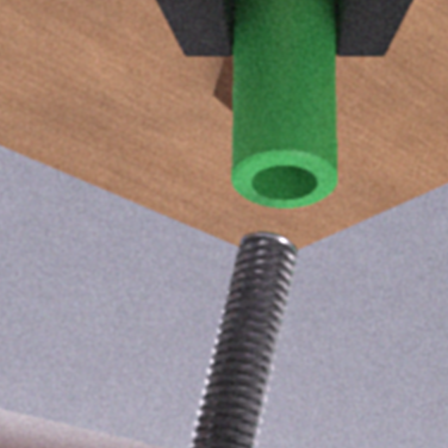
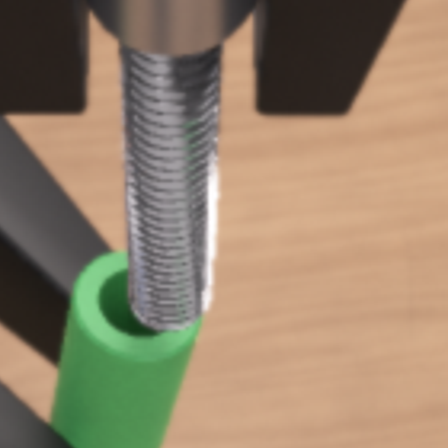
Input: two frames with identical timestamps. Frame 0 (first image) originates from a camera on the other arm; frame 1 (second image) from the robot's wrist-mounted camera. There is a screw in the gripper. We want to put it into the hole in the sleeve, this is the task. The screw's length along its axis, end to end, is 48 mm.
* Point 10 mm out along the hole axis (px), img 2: (155, 238)
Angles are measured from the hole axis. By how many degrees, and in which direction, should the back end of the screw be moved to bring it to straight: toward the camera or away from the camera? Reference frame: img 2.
8.5°, away from the camera
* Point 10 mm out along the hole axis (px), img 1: (284, 255)
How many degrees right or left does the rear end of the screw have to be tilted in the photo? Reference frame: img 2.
8.2° right.
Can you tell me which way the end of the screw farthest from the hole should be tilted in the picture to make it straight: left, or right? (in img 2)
Right
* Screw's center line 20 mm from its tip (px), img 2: (170, 170)
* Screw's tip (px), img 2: (169, 297)
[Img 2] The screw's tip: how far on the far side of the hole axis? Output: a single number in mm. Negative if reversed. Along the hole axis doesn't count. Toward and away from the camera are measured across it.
-3.6
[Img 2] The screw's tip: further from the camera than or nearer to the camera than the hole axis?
Nearer
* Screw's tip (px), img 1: (269, 246)
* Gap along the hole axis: 6.7 mm
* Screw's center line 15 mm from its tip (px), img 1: (244, 351)
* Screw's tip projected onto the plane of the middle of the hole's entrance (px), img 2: (157, 338)
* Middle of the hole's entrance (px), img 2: (138, 302)
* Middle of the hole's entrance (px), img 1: (284, 183)
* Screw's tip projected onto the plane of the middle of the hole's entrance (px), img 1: (269, 199)
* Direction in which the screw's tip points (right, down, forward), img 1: [0.20, -0.93, 0.33]
